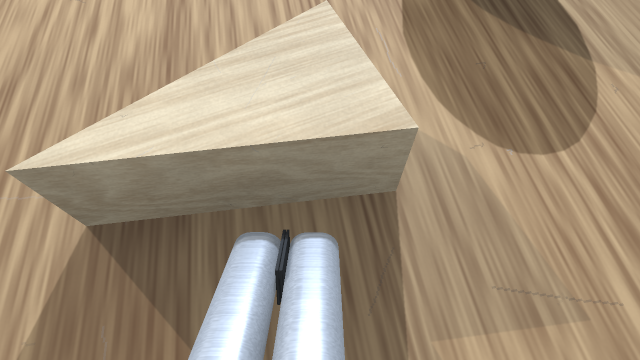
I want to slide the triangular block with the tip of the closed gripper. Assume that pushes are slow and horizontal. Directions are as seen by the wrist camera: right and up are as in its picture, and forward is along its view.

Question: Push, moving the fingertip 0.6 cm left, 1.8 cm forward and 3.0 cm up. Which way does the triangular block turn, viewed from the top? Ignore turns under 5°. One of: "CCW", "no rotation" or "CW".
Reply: no rotation
